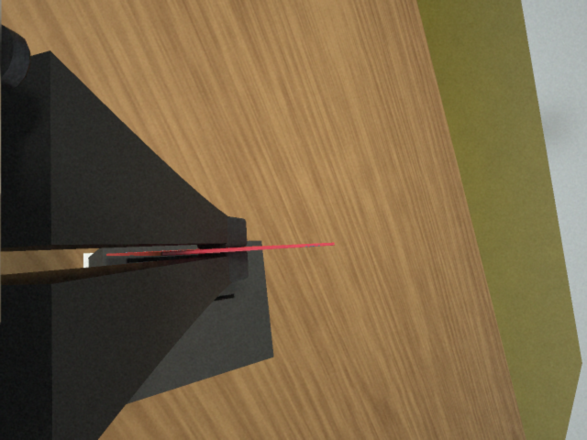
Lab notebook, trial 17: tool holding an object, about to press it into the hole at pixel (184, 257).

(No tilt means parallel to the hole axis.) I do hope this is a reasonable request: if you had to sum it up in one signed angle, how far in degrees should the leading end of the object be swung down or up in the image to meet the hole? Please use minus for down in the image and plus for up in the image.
-5.7°

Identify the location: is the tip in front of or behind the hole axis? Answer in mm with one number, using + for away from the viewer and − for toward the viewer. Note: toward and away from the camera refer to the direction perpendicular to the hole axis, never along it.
-9.5

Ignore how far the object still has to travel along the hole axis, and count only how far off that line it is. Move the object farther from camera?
Yes

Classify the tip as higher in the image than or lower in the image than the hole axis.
higher

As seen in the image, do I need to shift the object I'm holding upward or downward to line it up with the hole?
downward

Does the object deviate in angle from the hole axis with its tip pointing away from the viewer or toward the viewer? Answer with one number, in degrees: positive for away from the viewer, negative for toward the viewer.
+3.6
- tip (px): (169, 251)
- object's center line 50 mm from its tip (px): (211, 249)
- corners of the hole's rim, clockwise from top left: (127, 258), (229, 252), (230, 256), (128, 262)
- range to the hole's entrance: 17.8 cm
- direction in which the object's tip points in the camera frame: [-0.60, 0.08, 0.80]
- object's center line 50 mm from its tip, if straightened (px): (214, 234)
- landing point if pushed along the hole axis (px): (163, 253)
